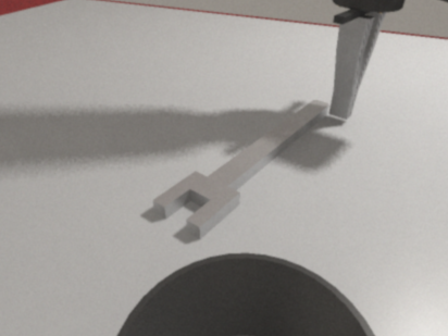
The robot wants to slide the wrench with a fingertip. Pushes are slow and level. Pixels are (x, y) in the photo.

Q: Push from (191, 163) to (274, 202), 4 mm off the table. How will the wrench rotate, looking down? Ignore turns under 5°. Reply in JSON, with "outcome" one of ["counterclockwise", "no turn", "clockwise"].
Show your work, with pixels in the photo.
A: In the photo, it goes mostly right.
The center of mass is at (260, 153).
The push's line passes below the center of mass.
Pushing right, below the center of mass, turns it counterclockwise.
Answer: {"outcome": "counterclockwise"}
